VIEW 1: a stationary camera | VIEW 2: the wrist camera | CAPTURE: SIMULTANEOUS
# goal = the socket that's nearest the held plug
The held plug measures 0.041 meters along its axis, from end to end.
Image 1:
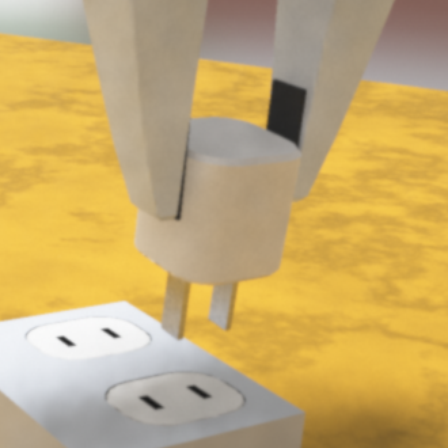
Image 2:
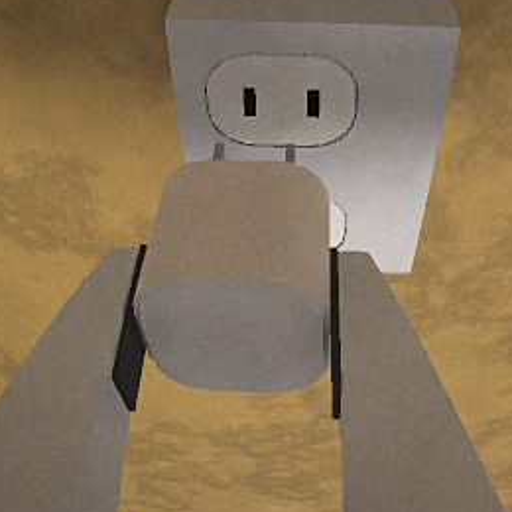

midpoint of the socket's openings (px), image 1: (175, 397)
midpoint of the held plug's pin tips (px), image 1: (195, 330)
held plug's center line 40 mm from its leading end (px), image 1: (223, 143)
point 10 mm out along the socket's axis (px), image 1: (178, 355)
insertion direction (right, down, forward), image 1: [-0.05, 0.86, 0.50]
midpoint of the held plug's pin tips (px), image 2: (256, 155)
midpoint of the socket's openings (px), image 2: (281, 103)
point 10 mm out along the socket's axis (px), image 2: (279, 137)
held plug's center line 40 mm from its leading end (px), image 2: (234, 339)
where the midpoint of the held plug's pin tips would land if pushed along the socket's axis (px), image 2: (261, 102)
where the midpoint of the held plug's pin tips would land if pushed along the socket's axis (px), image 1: (190, 394)
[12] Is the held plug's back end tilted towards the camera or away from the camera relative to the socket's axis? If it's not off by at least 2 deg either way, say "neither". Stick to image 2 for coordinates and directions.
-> towards
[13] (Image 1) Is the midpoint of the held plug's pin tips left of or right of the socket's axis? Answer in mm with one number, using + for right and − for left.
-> 3.3
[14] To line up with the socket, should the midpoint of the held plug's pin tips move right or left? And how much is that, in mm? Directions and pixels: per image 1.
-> left, 3.3 mm
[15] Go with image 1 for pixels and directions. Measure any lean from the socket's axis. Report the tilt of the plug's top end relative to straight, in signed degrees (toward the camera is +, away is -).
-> +4°
